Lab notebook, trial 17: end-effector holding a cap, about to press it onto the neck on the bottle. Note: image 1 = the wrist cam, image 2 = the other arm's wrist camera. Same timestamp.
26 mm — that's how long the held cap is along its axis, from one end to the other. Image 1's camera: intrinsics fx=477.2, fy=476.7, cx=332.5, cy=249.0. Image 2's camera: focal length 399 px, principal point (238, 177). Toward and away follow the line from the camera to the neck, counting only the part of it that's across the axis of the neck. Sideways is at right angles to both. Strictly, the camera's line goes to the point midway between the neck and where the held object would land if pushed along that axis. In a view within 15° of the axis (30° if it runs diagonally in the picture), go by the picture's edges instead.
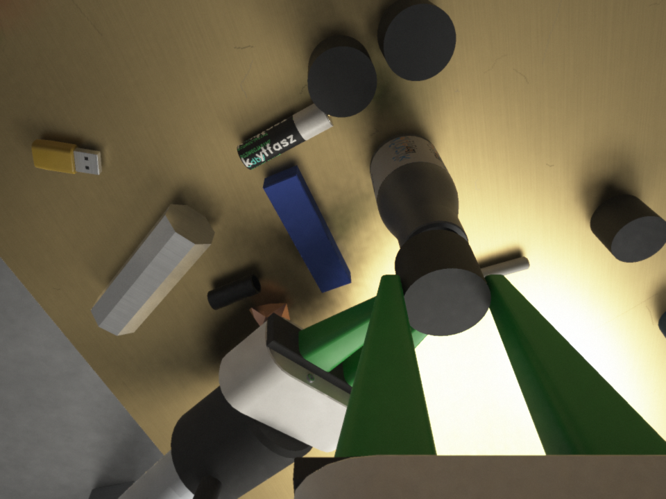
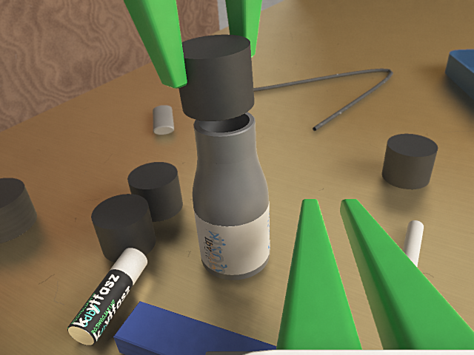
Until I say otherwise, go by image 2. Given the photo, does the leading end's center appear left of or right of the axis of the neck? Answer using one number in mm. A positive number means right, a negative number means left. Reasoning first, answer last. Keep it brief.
Leading end at (218, 105), neck at (224, 120)
Gap along the axis ≈ 8.6 mm
Pushed straight on, it lands at (220, 122)
Its miss has a component of 4.3 px left
Scale that way ≈ 2.23 px/mm
Offset = 4.3 / 2.23 = 1.9 mm
=> -1.9
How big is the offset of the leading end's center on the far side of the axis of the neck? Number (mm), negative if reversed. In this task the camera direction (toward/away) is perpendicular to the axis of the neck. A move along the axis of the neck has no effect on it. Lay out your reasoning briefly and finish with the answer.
Image 2: leading end at (218, 105), neck at (224, 120)
Image 1: leading end at (433, 262), neck at (435, 250)
Let g be the gap along the axis, d the offset away from image 2's camera, and s the offset to the right in image 2
s ≈ -1.9 mm
In image 2 it looks 7.0 mm out along the axis: 0.9 g + 0.43 d = 7.0
In image 1 it looks -2.4 mm across the axis (right is positive): 0.9 d + 0.44 s = -2.4
Solving: g = 8.6 mm, d = -1.7 mm
=> -1.7
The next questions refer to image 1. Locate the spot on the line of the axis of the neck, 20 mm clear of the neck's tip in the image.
(446, 280)
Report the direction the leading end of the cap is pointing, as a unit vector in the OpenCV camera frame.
[0.00, -0.55, 0.83]
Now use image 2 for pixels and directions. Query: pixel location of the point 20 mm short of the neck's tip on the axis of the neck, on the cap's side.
(220, 77)
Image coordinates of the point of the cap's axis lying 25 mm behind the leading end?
(211, 47)
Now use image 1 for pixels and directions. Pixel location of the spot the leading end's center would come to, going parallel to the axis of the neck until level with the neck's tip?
(429, 250)
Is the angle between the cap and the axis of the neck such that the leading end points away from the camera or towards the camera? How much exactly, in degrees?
away, 1°
